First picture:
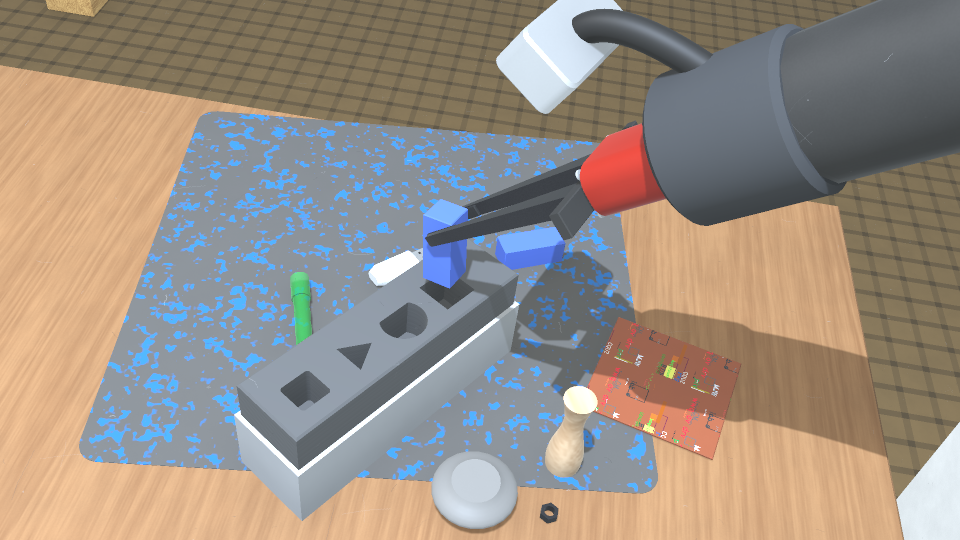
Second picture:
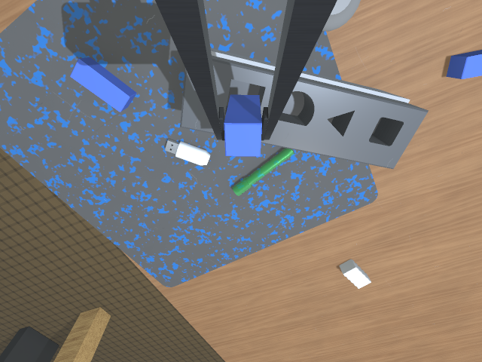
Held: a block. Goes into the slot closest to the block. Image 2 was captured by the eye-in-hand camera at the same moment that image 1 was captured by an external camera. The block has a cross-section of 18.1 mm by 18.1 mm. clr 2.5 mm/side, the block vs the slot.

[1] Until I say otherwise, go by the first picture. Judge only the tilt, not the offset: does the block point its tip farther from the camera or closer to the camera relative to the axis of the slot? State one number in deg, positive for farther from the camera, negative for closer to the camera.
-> -6.0

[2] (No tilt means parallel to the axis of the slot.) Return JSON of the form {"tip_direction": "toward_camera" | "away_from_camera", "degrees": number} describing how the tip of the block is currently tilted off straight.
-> {"tip_direction": "toward_camera", "degrees": 6.0}

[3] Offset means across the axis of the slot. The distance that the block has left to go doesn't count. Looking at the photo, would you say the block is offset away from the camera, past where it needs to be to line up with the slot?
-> Yes

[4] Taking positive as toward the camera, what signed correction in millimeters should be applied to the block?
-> +2 mm

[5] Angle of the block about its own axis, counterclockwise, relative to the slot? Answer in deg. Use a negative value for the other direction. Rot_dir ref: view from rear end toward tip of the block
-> 12.4

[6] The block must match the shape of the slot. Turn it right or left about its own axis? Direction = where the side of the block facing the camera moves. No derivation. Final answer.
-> left

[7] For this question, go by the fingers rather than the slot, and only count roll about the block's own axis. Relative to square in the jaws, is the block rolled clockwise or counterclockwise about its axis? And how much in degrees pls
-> 0.0°

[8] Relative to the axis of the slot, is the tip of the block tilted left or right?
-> right

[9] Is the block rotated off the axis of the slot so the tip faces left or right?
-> right
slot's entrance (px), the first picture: [447, 288]
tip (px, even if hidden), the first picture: [444, 275]
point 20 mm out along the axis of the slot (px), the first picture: [449, 265]
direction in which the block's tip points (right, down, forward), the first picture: [-0.04, 0.77, 0.64]
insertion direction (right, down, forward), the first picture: [-0.10, 0.69, 0.71]
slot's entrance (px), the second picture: [244, 101]
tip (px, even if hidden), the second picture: [244, 108]
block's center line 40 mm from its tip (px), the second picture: [243, 135]
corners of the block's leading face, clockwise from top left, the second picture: [231, 95], [258, 95], [257, 121], [231, 121]
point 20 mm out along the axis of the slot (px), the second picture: [246, 108]
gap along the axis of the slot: 9 mm
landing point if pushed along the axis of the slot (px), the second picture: [244, 105]
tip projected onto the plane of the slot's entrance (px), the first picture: [443, 286]

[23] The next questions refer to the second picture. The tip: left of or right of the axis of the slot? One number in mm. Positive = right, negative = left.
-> -1

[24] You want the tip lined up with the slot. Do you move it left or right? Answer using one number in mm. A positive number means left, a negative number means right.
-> -1
